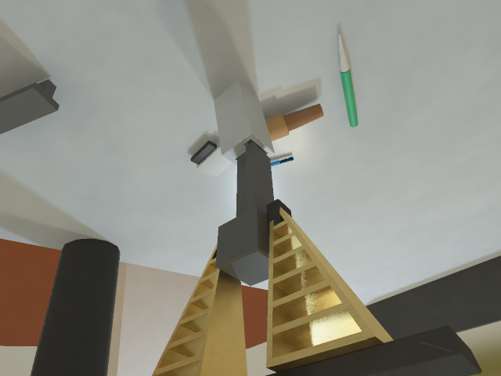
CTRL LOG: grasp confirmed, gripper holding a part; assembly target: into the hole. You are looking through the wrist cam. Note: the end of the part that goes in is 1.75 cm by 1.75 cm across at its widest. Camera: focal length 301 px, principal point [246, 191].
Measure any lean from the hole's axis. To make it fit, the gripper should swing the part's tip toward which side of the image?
Left

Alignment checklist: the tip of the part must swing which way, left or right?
left

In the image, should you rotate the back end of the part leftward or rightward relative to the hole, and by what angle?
Rightward, 7°

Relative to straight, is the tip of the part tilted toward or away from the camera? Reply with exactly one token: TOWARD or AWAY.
AWAY

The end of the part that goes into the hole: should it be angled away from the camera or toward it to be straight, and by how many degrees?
Toward the camera, 7°

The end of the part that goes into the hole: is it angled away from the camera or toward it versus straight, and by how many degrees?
Away from the camera, 7°
